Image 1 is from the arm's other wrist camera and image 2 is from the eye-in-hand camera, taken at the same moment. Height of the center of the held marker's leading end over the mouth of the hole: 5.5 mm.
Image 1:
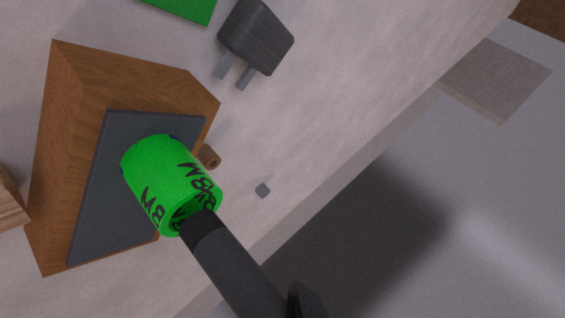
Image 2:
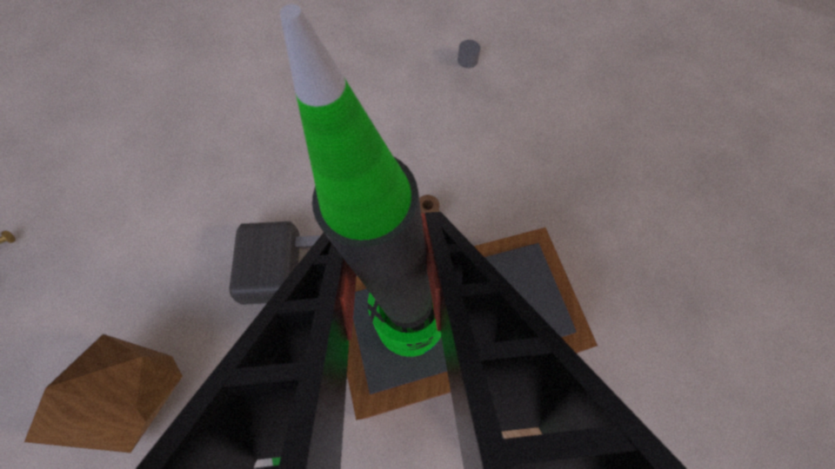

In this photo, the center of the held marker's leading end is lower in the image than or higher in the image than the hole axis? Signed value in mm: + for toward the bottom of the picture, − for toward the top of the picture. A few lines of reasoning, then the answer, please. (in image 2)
Leading end at (409, 305), hole at (409, 301)
Gap along the axis ≈ 5.5 mm
Pushed straight in, it lands at (409, 308)
Its miss has a component of 6.5 px toward the bottom of the picture
Scale that way ≈ 2.57 px/mm
Offset = 6.5 / 2.57 = 2.5 mm
=> 2.5
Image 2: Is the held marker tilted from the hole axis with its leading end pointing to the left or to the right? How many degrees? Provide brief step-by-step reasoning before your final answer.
Leading end at (409, 305)
50 mm back along its center line: (393, 267)
If it were straight, that would be at (405, 257)
The difference has a component of 11.6 px to the left
At about 3.95 px/mm, that's 11.6 / 3.95 = 2.9 mm
Its back end leans asin(2.9 / 50) = 3° that way, so its leading end points to the right
=> right, 3 deg
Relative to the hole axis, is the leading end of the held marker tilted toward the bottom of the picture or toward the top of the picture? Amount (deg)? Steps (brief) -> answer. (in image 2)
Leading end at (409, 305)
50 mm back along its center line: (393, 267)
If it were straight, that would be at (405, 257)
The difference has a component of 9.3 px toward the bottom of the picture
At about 3.72 px/mm, that's 9.3 / 3.72 = 2.5 mm
Its back end leans asin(2.5 / 50) = 3° that way, so its leading end points toward the top of the picture
=> up, 3 deg
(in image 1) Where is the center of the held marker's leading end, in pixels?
(196, 222)
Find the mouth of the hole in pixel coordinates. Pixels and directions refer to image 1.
(193, 212)
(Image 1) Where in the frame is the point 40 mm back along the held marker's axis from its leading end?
(253, 295)
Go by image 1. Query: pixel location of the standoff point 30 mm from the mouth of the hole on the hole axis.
(232, 265)
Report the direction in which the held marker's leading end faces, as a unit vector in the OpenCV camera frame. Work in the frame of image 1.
[-0.68, -0.59, 0.44]
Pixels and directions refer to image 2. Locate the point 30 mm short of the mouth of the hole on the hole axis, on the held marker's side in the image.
(407, 278)
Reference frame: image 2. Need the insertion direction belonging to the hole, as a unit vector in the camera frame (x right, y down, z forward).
[-0.02, 0.39, 0.92]
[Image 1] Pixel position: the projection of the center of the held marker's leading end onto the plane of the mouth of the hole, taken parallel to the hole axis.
(189, 213)
